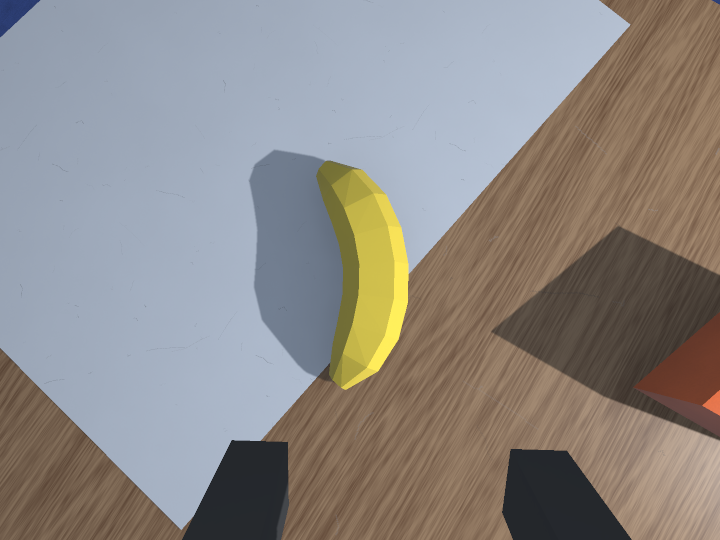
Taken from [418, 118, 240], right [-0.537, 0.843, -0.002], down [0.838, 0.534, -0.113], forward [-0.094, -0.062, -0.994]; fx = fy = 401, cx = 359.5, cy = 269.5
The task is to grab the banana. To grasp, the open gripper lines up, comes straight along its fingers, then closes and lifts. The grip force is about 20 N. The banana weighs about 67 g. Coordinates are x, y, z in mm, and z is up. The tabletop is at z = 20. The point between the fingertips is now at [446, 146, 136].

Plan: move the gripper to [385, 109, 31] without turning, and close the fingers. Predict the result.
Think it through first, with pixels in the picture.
Open fingertips: [330, 250] and [430, 253]
Their height above the table: 11 mm
Way in: clear.
The fingers overlap it by 23 mm from their tips.
Width at the pads: 36 mm
Once gripped, the pads press on it about 15° from head-on.
Weight: about 67 g
Center of mass: [365, 267]
The pads can hold that.
Answer: It's held firmly, and lifts cleanly.
